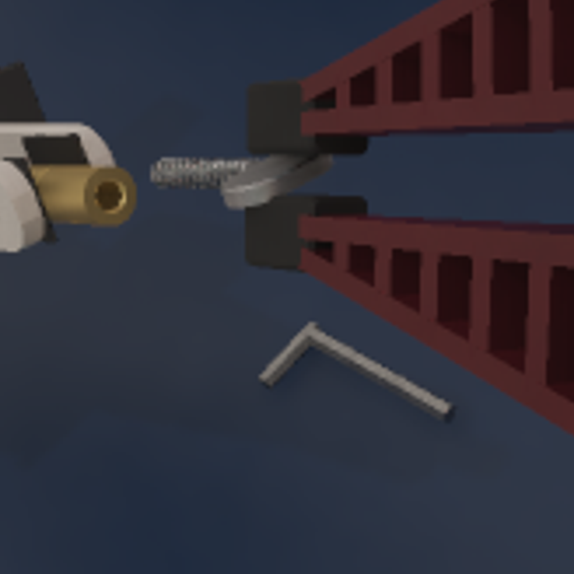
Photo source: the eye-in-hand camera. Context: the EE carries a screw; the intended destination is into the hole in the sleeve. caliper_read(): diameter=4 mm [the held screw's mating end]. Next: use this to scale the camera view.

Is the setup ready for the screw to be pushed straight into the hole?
No. Move the screw 3.5 mm toward the bottom of the picture and 3.4 mm away from the viewer. Then slide it straight in.
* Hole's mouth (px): (110, 196)
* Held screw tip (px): (162, 173)
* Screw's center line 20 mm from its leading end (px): (238, 174)
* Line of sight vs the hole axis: 28 degrees
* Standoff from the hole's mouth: 21.8 mm
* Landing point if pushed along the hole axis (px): (91, 172)
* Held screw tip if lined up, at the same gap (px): (182, 199)
